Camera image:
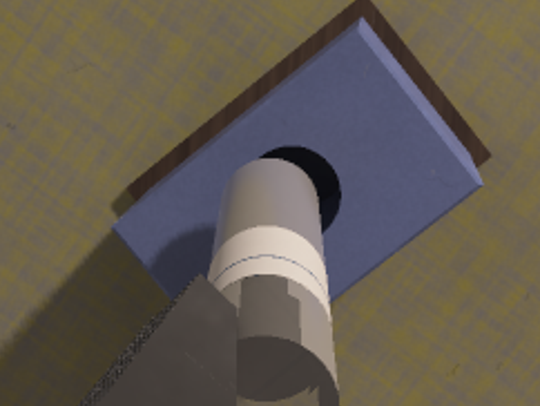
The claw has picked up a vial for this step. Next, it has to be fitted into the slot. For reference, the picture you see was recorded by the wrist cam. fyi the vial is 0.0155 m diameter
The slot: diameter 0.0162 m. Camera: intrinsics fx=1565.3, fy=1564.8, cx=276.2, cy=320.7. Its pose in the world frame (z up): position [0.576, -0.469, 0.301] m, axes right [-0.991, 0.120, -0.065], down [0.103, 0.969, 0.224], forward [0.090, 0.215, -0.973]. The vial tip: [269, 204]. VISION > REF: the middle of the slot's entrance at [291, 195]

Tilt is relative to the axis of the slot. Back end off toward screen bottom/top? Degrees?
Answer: Toward screen bottom, 4°
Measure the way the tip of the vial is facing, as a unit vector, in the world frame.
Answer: [0.05, -0.08, -1.00]
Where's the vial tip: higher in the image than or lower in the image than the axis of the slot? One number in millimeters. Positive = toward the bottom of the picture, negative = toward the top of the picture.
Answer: +0.4
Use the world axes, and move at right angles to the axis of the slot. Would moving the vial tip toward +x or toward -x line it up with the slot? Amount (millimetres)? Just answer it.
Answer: 3.1 mm -x
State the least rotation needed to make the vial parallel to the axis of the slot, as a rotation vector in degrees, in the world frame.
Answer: [5, 3, 0]
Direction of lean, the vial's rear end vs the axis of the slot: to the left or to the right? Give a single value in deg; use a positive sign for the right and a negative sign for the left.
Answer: +4
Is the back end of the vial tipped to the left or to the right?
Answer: right
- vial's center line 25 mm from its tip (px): [268, 243]
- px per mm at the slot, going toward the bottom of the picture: 6.1
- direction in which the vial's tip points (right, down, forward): [0.00, -0.29, 0.96]
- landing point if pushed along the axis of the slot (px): [273, 197]
